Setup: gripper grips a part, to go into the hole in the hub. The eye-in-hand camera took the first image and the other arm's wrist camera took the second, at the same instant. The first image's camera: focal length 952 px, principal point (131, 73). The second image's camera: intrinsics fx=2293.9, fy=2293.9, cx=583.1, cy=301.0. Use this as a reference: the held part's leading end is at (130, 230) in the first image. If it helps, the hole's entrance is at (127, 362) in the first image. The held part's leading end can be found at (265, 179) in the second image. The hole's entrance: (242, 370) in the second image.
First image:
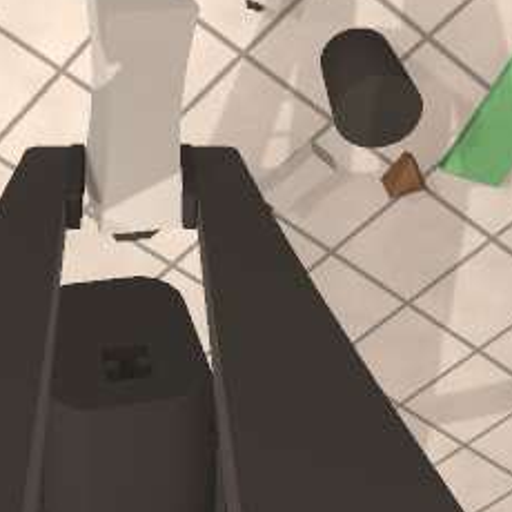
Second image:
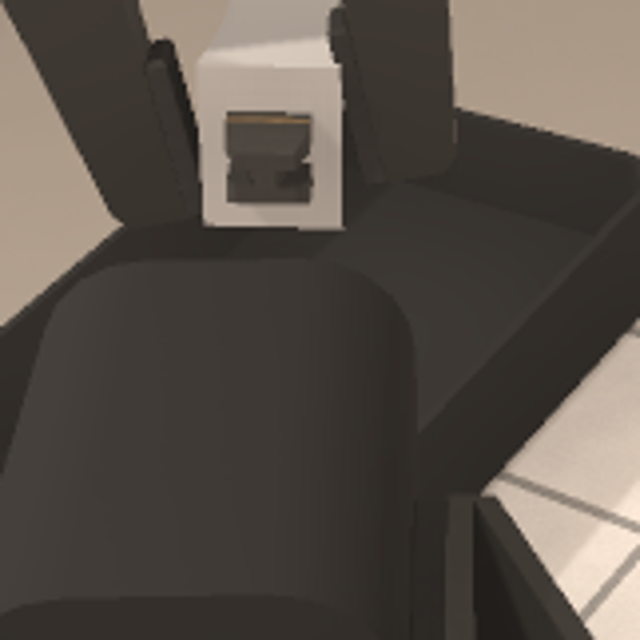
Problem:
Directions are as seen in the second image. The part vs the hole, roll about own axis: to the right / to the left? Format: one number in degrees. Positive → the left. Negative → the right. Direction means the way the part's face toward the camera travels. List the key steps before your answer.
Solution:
Across its tip, its midline runs from (236, 178) to (294, 180)
Matched to the hole, that would run from (236, 179) to (294, 179)
So it's rolled about 2° to the right
=> -2

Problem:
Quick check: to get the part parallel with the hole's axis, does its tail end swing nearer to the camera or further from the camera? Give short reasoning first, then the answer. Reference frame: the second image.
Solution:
Tip at (265, 179)
30 mm back along its center line: (294, 16)
If it were straight, that would be at (288, 28)
The difference has a component of 12.6 px nearer to the camera
At about 10.07 px/mm, that's 12.6 / 10.07 = 1.3 mm
Its tail end leans asin(1.3 / 30) = 2° that way, so its tip points further from the camera
=> Further

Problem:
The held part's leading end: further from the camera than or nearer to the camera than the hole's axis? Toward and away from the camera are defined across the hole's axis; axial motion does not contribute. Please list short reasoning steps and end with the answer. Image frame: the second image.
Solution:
The second image: tip at (265, 179), hole at (242, 370)
The first image: tip at (130, 230), hole at (127, 362)
Let g be the gap along the axis, d the offset away from the second image's camera, and s the offset to the right in the second image
s ≈ -0.4 mm
In the second image it looks 15.4 mm out along the axis: 0.54 g - 0.84 d = 15.4
In the first image it looks 17.7 mm out along the axis: 0.76 g + 0.61 d + 0.23 s = 17.7
Solving: g = 25.1 mm, d = -2.2 mm
=> Nearer

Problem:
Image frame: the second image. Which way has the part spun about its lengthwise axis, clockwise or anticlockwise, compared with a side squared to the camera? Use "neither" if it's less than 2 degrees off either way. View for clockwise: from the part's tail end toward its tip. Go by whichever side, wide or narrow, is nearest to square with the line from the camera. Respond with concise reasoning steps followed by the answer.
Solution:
Across its tip, its midline runs from (236, 178) to (294, 180)
Square to the camera, that would run from (236, 174) to (294, 184)
So it's rolled about 10° clockwise
=> Clockwise

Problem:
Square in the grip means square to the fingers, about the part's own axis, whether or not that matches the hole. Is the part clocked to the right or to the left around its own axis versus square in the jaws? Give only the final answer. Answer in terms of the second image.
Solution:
Right
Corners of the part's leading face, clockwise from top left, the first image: (110, 222), (142, 219), (150, 238), (117, 242)
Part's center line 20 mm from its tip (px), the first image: (134, 104)
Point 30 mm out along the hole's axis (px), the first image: (127, 193)
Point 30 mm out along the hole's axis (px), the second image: (270, 176)
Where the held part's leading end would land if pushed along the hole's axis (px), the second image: (240, 344)
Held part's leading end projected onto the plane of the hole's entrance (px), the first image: (130, 372)
